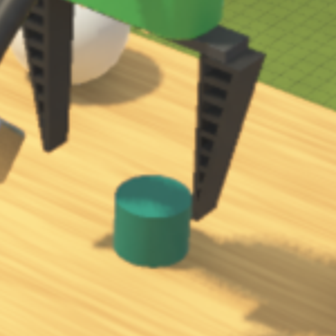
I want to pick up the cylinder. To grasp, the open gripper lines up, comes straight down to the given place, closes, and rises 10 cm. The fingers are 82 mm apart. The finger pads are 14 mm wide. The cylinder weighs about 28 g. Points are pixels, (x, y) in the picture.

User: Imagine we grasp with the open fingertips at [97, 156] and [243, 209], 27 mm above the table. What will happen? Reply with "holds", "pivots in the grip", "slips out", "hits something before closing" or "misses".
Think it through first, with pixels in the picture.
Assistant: Way in: clear.
The fingers overlap it by 2 mm from their tips.
They meet a corner or a slope.
That's too steep for friction to hold.
Answer: slips out
